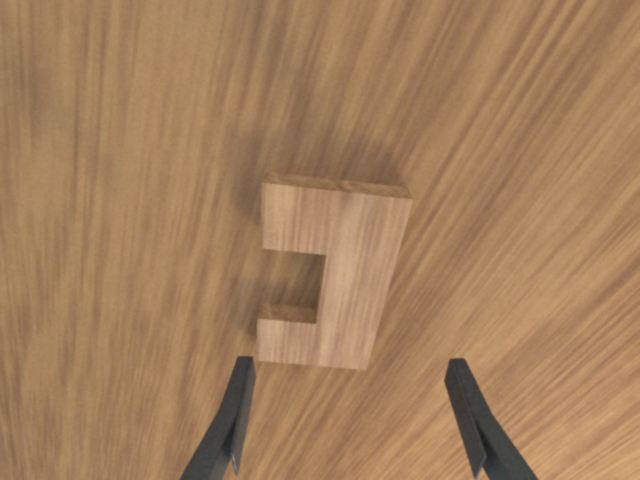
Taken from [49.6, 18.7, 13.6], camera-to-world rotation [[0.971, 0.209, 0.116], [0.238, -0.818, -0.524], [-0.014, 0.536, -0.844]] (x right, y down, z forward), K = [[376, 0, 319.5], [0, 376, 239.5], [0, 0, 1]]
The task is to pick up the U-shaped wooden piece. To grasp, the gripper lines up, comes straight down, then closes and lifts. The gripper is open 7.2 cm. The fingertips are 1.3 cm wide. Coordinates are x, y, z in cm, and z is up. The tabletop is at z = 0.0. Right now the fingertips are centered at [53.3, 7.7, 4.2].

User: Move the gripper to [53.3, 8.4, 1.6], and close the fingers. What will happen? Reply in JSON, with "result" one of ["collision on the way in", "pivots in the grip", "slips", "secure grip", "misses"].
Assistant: {"result": "misses"}

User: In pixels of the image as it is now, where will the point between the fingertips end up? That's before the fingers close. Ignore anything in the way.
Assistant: [351, 306]
